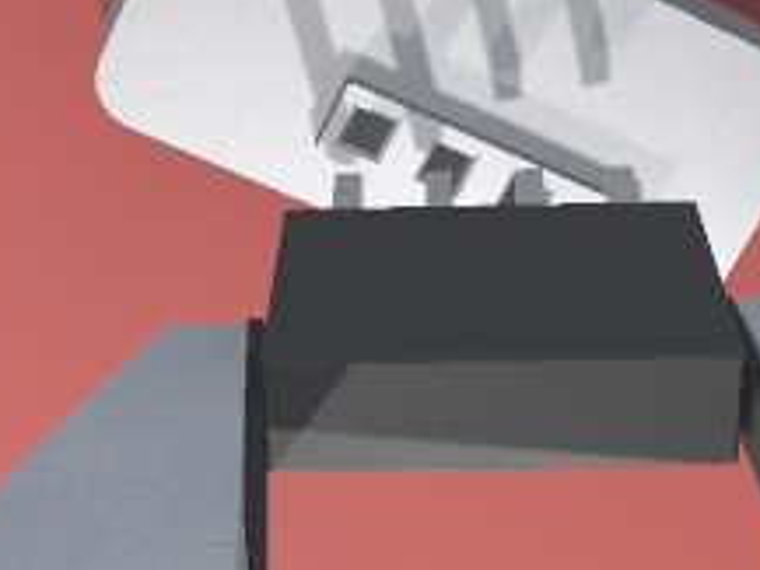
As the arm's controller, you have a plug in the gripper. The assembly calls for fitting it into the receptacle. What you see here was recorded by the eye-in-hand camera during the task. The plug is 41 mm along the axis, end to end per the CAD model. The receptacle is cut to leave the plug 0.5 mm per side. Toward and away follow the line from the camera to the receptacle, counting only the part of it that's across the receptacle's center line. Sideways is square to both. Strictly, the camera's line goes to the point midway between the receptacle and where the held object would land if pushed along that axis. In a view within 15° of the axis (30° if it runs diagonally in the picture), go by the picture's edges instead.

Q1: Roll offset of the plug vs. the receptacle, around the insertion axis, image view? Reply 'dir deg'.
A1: ccw 28
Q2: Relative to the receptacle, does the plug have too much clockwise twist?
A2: No.
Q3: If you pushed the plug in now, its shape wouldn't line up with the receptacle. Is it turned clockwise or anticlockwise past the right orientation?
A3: It's turned anticlockwise past it.
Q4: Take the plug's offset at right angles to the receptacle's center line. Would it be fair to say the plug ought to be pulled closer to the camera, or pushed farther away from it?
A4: pushed
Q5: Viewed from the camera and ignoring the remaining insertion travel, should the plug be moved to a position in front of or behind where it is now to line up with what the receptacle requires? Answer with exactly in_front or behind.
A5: behind
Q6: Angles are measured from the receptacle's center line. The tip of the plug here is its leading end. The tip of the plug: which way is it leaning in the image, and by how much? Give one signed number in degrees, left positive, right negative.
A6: -7°
